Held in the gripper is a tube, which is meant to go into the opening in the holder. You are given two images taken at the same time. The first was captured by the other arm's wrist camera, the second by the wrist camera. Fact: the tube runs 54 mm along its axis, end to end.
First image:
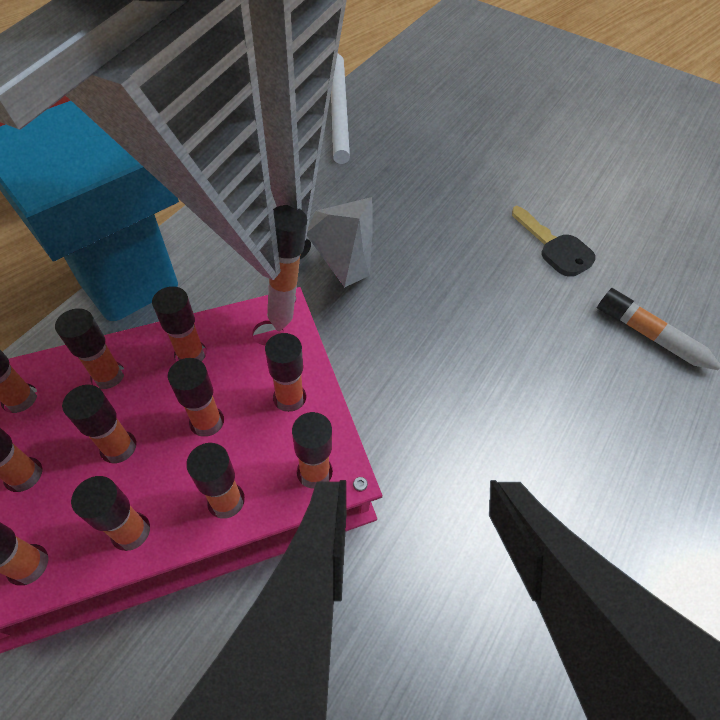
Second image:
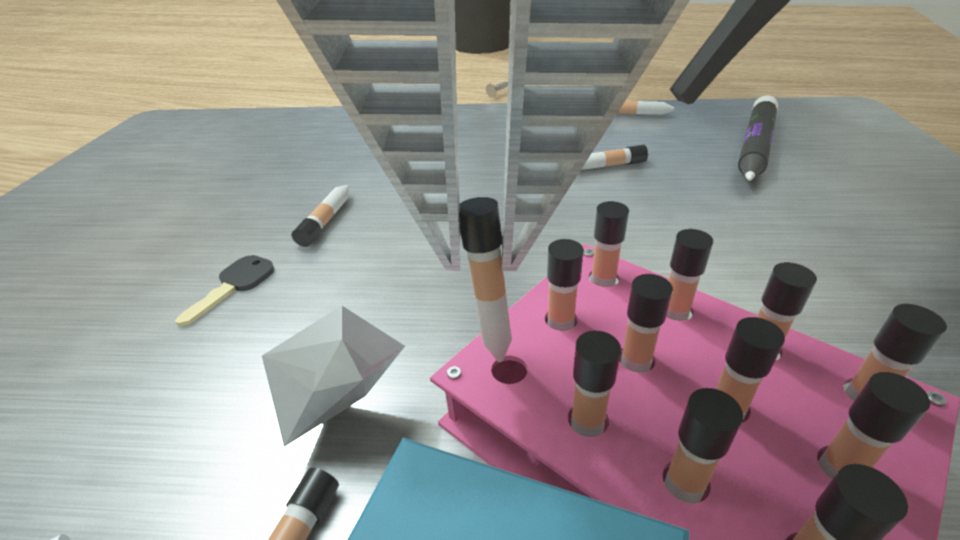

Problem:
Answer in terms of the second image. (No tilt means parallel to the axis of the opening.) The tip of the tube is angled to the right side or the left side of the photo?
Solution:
It is angled to the right side.
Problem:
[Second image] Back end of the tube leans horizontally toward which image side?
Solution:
Left
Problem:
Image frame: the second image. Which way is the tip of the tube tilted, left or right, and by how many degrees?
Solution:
Right, 4.5 degrees
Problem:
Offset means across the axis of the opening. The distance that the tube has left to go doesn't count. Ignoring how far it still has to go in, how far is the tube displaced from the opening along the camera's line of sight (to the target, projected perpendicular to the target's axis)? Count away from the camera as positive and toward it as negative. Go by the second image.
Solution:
+3.1 mm
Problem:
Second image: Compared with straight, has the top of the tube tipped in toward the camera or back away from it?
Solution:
It has tipped 5.8 degrees back away from the camera.
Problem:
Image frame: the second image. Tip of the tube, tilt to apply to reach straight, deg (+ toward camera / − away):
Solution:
-5.8°
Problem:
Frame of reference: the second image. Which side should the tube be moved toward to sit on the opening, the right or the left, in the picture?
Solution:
right
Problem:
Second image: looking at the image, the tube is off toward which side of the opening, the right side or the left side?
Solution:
the left side
